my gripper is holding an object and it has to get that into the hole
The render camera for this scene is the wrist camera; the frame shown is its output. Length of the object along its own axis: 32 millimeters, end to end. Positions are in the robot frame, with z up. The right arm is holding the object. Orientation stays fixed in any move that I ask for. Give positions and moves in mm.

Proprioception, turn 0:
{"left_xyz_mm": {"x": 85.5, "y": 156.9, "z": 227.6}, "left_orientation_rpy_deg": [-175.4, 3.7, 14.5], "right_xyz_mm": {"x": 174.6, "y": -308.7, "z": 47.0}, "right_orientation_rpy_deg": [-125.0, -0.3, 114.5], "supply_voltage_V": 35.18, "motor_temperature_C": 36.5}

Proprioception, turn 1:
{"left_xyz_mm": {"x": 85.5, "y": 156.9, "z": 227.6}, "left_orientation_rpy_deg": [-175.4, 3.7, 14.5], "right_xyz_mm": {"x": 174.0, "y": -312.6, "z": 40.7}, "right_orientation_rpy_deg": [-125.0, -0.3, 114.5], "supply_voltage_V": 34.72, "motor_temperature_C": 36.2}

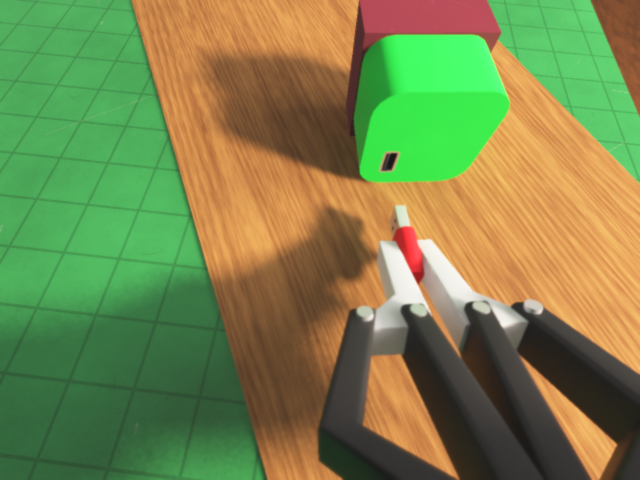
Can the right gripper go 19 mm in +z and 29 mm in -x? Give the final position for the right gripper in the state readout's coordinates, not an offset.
{"x": 145.0, "y": -312.6, "z": 59.7}
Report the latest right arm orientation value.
[-125.0, -0.3, 114.5]
